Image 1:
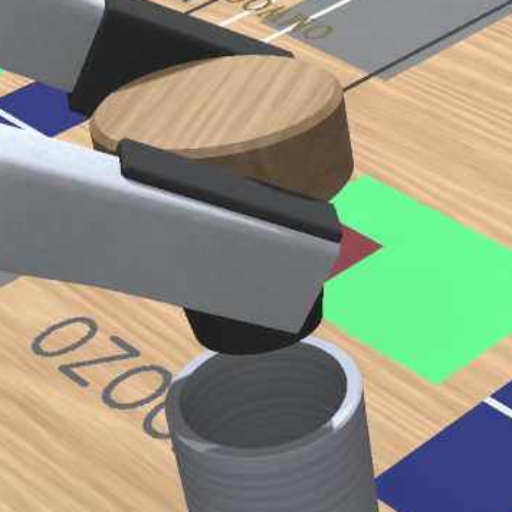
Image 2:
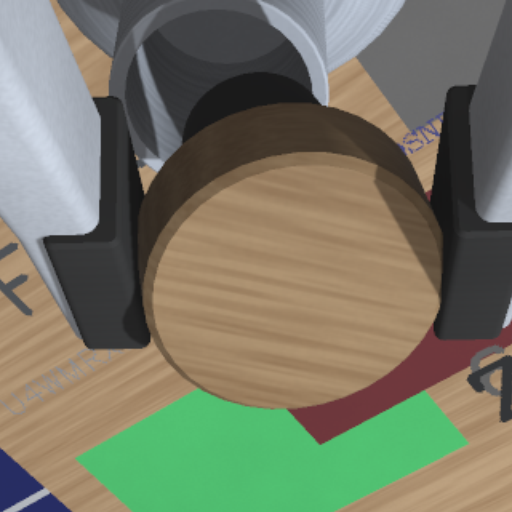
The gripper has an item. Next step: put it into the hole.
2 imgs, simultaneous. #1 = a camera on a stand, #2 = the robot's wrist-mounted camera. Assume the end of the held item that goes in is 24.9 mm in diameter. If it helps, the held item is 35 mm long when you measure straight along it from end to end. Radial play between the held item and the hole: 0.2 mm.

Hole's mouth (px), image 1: (263, 391)
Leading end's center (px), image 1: (258, 321)
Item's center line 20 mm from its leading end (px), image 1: (235, 200)
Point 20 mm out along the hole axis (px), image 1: (243, 284)
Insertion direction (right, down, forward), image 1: [0.03, 0.76, 0.65]
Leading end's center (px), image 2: (255, 140)
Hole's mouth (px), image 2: (218, 98)
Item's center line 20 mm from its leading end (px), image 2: (278, 221)
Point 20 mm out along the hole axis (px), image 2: (214, 176)
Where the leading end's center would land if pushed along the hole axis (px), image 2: (256, 104)
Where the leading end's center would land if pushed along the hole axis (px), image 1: (267, 370)
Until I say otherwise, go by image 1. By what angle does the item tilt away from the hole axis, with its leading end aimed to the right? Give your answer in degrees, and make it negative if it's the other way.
1
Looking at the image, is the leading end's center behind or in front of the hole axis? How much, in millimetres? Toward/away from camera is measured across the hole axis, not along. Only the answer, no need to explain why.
5.0 mm behind
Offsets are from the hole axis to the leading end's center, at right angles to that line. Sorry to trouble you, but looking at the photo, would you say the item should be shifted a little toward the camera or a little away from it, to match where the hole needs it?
toward
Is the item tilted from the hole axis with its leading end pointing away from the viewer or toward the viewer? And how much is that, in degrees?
8° toward
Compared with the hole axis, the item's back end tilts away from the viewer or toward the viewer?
Away
